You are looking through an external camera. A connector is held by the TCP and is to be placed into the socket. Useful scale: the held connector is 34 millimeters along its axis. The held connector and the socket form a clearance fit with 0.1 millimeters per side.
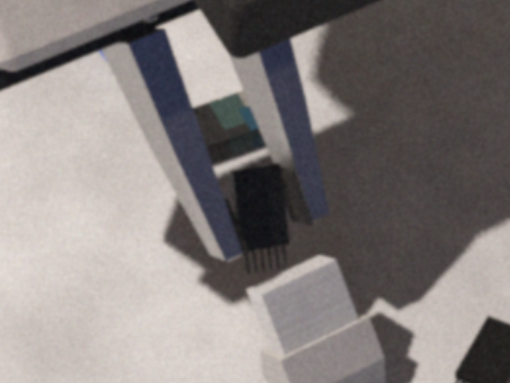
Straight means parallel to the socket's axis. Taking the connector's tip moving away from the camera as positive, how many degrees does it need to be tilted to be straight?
3°
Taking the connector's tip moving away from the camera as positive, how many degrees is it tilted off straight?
-3°
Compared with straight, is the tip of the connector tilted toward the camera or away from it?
The tip is tilted 3° toward the camera.
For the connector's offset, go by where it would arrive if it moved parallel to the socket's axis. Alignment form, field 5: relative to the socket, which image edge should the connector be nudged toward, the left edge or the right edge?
Right edge
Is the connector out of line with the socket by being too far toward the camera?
No
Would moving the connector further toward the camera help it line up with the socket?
Yes
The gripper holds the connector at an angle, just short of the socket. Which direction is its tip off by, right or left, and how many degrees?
Left, 14 degrees
